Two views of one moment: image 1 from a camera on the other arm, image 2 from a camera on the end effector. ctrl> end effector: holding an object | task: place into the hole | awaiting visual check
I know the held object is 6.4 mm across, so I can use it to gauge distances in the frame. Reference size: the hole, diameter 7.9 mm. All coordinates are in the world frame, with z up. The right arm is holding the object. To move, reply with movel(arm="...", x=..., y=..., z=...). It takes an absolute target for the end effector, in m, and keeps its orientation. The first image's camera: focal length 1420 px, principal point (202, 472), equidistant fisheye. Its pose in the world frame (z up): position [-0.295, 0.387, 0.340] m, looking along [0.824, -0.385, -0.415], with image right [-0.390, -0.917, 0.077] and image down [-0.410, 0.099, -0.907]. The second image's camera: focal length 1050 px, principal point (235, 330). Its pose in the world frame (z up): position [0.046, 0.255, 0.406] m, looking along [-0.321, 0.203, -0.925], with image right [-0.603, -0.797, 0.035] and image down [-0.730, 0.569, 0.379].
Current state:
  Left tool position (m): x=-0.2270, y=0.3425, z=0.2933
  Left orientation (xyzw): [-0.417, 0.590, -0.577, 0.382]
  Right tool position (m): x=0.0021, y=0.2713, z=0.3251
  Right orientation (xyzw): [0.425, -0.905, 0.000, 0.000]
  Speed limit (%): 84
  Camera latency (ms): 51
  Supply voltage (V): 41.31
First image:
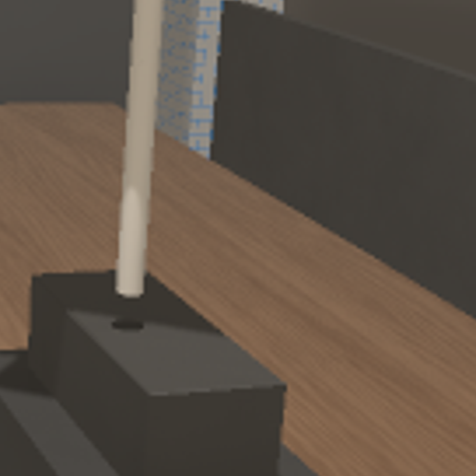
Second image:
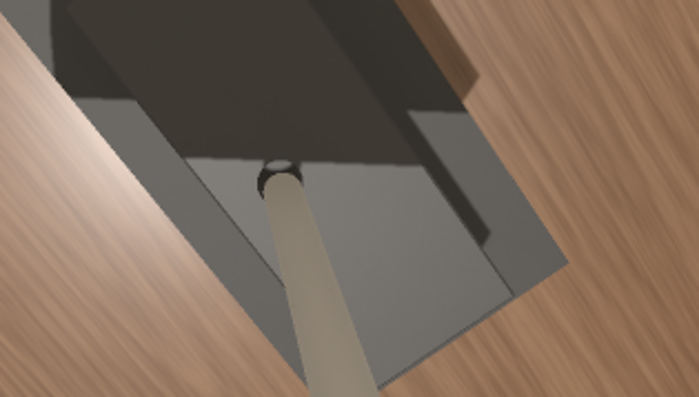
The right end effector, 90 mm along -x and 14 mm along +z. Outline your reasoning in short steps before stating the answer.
Now at x=0.0021, y=0.2713, z=0.3251
Move by x=-0.0900, y=0.0000, z=0.0140
x: 0.0021 - 0.0900 = -0.0879
y: 0.2713 + 0.0000 = 0.2713
z: 0.3251 + 0.0140 = 0.3391
So: movel(arm="right", x=-0.0879, y=0.2713, z=0.3391)
